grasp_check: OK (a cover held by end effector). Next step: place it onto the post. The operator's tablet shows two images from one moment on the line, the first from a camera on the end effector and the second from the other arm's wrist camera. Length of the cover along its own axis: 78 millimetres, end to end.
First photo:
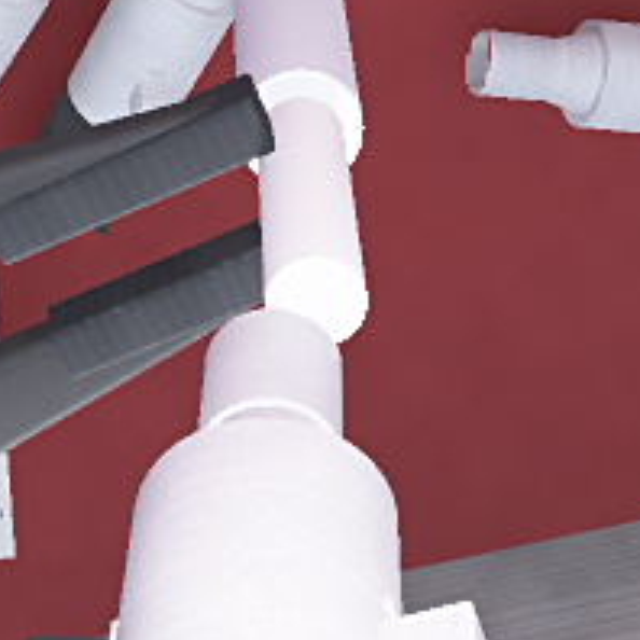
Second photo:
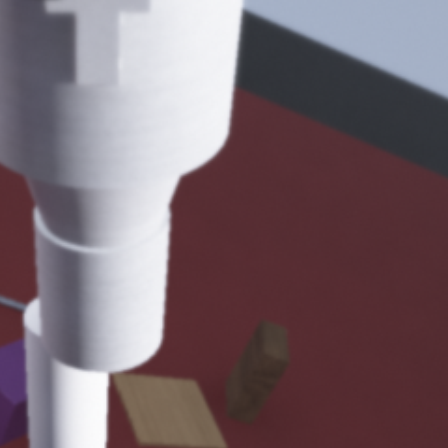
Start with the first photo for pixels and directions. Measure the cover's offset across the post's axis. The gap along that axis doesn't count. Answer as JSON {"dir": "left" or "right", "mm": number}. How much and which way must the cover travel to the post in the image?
{"dir": "right", "mm": 5.9}

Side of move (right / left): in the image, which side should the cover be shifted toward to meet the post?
Right

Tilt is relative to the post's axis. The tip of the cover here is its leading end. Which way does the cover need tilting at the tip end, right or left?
Left

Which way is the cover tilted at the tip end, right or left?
Right

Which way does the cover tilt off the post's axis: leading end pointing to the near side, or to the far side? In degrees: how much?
0°

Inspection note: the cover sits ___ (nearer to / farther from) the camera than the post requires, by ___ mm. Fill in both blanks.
Farther from, 7.2 mm
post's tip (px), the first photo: (316, 311)
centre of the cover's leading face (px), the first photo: (273, 366)
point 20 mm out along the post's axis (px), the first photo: (324, 401)
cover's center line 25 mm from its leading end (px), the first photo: (267, 484)
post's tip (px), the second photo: (66, 304)
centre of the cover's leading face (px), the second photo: (100, 333)
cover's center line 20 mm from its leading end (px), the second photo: (101, 214)
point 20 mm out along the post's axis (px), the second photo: (66, 183)
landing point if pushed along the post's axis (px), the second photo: (100, 336)
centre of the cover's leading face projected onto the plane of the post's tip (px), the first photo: (273, 363)

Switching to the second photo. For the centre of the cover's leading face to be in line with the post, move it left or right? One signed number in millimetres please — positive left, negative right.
5.1

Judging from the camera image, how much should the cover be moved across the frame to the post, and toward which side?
5.1 mm toward the left
